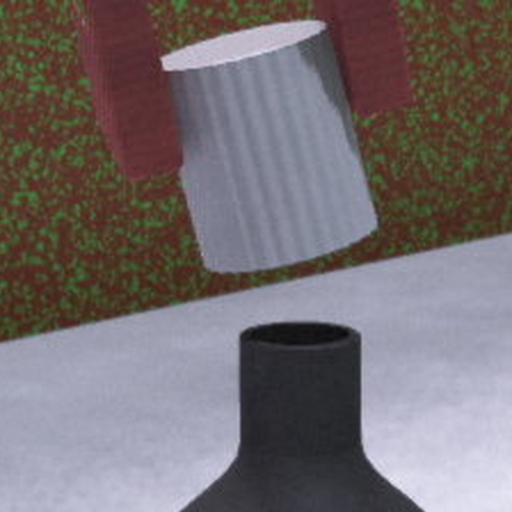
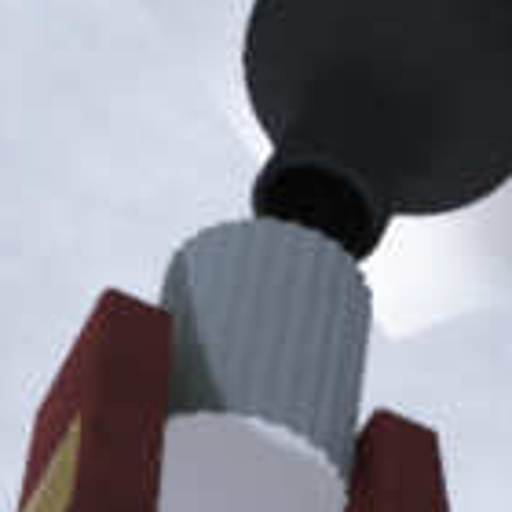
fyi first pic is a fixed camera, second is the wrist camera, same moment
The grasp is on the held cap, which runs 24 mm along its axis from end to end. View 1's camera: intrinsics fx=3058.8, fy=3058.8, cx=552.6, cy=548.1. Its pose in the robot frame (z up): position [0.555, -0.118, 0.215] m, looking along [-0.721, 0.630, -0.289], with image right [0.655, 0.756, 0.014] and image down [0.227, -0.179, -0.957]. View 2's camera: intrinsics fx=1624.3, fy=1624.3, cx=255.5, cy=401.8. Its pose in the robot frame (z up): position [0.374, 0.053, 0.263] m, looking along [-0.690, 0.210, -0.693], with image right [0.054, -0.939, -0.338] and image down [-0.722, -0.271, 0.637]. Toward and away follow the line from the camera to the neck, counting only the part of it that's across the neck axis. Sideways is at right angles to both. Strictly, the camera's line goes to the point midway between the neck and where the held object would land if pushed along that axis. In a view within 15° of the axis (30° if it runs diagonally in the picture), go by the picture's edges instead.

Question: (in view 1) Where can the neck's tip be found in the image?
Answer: (299, 333)
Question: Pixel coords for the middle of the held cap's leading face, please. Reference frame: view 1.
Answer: (290, 244)
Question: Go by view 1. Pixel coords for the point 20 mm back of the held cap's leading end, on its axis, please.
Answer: (247, 75)
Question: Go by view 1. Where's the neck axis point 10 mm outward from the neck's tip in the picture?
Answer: (299, 248)
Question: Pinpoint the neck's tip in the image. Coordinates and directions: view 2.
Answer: (316, 214)
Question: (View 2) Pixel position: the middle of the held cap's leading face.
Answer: (268, 295)
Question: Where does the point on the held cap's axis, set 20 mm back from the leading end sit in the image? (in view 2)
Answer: (237, 455)
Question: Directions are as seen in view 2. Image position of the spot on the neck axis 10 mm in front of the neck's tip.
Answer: (283, 272)
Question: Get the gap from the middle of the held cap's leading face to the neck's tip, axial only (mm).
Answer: 9.8 mm
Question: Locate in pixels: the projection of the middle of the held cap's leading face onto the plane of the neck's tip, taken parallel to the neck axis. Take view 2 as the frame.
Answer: (300, 238)
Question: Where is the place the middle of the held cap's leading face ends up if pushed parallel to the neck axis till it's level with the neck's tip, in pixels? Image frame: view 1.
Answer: (291, 327)
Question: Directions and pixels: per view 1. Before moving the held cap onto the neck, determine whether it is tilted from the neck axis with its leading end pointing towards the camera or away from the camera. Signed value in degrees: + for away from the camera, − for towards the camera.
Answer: 2
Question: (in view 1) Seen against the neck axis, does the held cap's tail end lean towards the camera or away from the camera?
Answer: towards
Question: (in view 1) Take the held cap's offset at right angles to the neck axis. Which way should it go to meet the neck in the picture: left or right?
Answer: Right
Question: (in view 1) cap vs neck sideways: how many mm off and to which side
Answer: 0.9 mm, left
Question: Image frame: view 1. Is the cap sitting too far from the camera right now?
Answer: Yes
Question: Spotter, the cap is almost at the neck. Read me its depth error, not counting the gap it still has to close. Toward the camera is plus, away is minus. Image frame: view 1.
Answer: -3.6 mm
